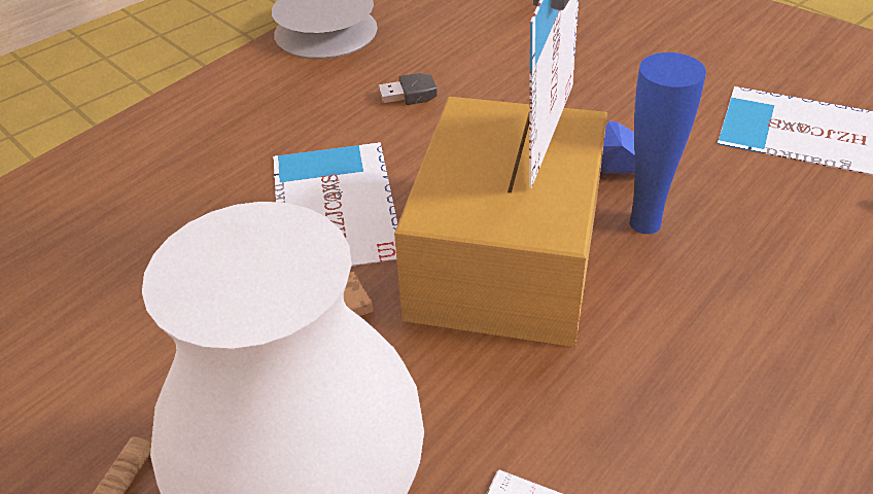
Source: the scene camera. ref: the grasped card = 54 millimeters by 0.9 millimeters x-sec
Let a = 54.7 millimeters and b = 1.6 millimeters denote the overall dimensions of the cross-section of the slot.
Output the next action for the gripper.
Tilt the grasped card's top 16° further from the camera, pivoting on its leading end. Twist it 9° anticlockwise, as seen from its top. Shift the grasped card 11.9 mm to the left. Then guide it straight in.

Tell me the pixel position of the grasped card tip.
(551, 135)

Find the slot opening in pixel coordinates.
(520, 150)

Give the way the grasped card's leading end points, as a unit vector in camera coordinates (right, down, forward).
[0.09, 0.52, 0.85]

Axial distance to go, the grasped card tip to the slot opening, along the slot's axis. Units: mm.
8.4 mm

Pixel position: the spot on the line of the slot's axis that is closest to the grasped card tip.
(521, 133)

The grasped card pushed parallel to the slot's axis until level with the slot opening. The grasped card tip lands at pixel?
(550, 152)

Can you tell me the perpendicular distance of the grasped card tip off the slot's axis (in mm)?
11.9 mm
